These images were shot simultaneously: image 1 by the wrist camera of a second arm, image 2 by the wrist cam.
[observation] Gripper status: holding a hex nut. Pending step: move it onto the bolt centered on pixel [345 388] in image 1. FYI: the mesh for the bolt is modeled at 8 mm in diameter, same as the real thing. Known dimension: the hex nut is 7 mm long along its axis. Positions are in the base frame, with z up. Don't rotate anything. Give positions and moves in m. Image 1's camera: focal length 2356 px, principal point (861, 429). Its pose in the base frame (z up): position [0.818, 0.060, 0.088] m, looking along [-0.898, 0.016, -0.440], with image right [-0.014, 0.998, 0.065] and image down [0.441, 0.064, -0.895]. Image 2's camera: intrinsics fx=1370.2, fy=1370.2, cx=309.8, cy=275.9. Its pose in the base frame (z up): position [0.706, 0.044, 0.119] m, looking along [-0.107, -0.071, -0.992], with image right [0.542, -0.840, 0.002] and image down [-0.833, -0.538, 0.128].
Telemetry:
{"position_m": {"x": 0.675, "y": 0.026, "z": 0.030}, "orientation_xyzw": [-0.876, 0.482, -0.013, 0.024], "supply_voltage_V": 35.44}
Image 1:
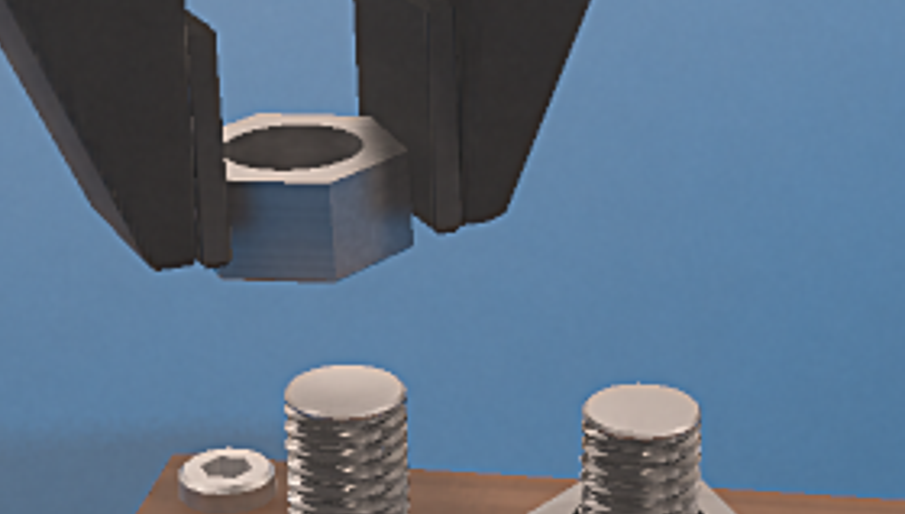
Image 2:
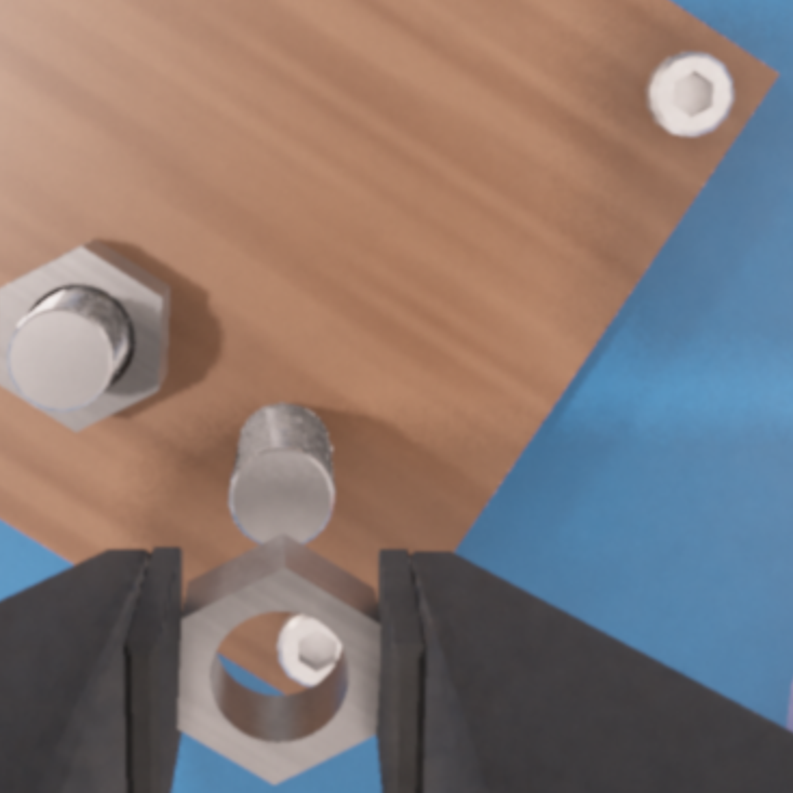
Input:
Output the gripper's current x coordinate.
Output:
0.675 m

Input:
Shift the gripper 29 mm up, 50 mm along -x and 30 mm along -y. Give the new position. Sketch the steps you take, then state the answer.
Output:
Now at {"x": 0.675, "y": 0.026, "z": 0.030}
Move by {"x": -0.050, "y": -0.030, "z": 0.029}
x: 0.675 - 0.050 = 0.625
y: 0.026 - 0.030 = -0.004
z: 0.030 + 0.029 = 0.059
Final answer: {"x": 0.625, "y": -0.004, "z": 0.059}
